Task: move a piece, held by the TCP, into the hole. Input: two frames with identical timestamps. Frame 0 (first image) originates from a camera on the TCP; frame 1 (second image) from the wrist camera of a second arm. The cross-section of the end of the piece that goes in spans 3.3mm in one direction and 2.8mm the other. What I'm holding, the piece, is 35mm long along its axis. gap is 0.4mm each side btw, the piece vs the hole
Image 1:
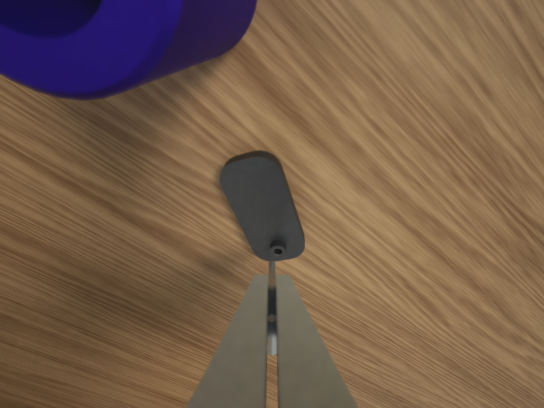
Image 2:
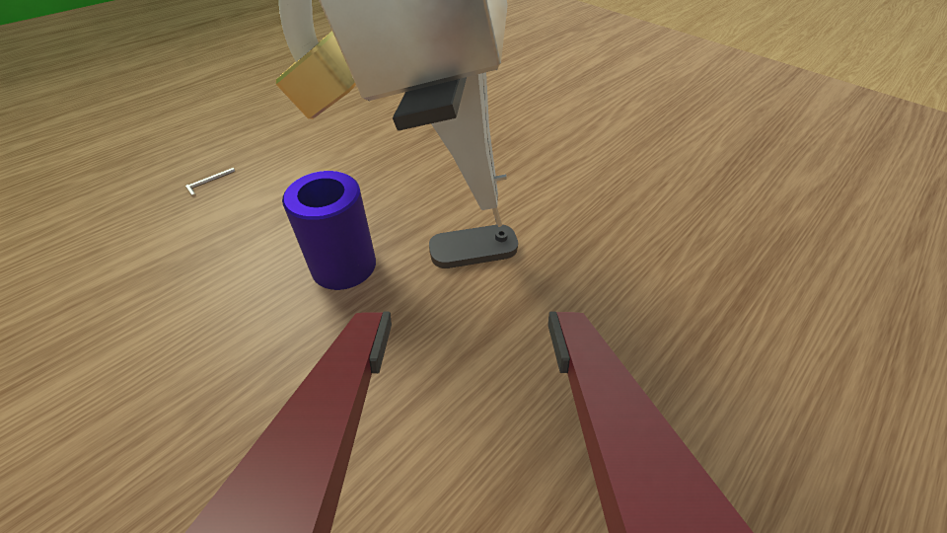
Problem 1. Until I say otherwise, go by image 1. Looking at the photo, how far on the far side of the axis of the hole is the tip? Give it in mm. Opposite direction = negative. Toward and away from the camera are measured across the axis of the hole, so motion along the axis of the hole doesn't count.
-1.4

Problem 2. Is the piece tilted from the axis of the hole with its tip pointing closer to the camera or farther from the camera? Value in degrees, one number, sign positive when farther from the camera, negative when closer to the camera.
16.5

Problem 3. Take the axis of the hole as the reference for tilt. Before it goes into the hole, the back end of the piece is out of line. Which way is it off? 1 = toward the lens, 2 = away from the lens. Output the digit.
1

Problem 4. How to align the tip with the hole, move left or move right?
Right

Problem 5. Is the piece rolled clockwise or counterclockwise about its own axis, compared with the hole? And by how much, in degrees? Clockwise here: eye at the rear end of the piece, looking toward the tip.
Can't tell exactly from this view: probably between 49.0 degrees clockwise and 3.0 degrees clockwise. A closer look or another angle would help.

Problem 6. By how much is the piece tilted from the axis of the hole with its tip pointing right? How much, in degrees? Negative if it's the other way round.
-3.8

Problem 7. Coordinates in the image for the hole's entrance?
(277, 252)

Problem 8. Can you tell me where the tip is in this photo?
(272, 263)

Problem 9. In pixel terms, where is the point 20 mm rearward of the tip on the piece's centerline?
(272, 293)

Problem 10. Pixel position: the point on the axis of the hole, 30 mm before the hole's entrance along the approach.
(272, 311)

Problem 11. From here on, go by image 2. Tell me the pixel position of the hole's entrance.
(501, 233)

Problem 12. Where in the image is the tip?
(499, 225)

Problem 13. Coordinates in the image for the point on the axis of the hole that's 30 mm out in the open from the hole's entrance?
(504, 196)

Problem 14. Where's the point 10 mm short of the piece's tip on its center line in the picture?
(496, 212)

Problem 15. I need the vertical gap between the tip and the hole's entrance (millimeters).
8.4

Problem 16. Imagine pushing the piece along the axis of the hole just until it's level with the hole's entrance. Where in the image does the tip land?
(499, 235)

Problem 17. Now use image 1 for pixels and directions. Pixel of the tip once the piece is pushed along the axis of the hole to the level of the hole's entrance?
(273, 249)
